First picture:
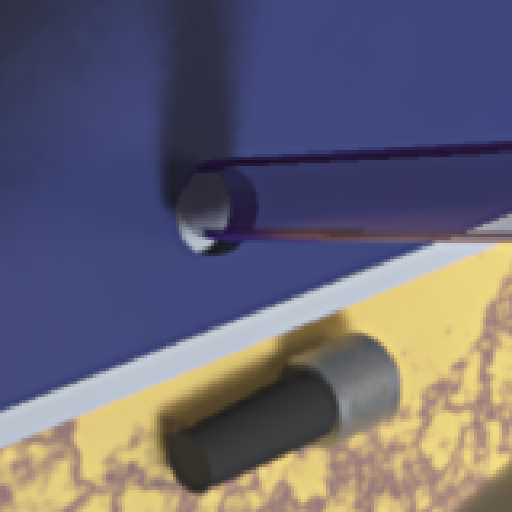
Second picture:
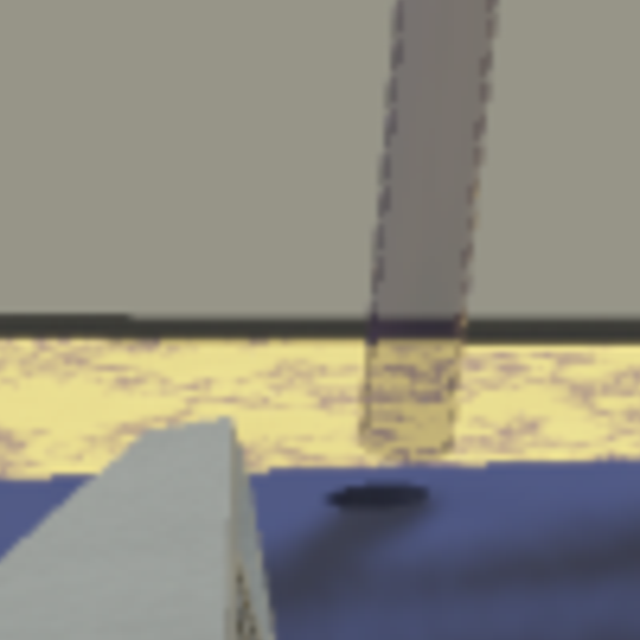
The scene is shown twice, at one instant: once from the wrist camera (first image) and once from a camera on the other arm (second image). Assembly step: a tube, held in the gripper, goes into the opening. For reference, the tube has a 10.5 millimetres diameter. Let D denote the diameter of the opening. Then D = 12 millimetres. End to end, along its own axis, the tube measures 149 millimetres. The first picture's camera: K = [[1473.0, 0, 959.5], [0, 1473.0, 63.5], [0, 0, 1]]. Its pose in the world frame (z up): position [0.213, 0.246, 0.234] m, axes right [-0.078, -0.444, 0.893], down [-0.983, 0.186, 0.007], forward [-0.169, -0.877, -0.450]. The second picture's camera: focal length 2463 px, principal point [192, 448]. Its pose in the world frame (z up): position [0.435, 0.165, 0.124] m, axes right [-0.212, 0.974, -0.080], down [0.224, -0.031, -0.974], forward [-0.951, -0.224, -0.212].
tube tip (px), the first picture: [220, 199]
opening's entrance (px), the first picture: [219, 210]
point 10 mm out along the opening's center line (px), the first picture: [270, 214]
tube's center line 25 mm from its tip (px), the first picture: [325, 196]
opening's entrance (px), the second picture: [377, 495]
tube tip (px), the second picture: [405, 446]
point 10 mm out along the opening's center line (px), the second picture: [371, 408]
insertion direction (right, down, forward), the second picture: [0.08, 0.97, 0.21]
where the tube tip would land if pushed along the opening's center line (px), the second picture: [408, 501]
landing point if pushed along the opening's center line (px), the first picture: [188, 196]

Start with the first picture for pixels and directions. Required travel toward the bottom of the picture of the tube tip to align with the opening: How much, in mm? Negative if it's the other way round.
1.4

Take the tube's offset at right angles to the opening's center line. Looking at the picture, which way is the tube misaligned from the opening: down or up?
Up

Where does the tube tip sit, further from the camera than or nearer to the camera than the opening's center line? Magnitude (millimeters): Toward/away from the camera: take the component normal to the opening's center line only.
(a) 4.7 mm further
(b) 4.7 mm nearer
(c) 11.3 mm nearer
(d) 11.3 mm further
b

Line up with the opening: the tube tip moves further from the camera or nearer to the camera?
further

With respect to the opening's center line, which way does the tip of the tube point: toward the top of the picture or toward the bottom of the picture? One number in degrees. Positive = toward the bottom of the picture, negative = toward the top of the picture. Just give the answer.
3

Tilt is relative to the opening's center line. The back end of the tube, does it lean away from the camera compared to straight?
No

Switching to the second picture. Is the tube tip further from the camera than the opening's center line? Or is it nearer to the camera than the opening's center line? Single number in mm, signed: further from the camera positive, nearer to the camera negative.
-3.5
